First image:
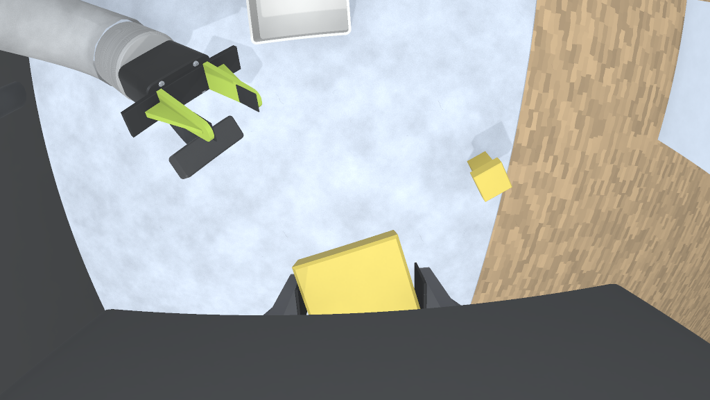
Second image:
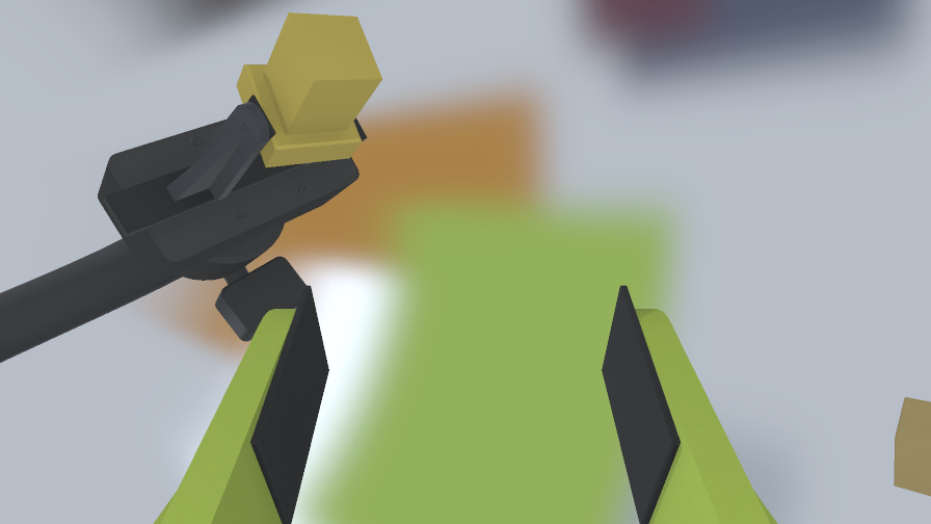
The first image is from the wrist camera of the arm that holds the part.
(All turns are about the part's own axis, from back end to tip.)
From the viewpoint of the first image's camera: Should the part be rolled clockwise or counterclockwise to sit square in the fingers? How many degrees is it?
clockwise, 15 deg

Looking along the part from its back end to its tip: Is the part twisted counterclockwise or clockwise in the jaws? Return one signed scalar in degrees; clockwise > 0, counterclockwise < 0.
-15

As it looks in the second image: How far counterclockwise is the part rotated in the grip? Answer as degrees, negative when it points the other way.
-15
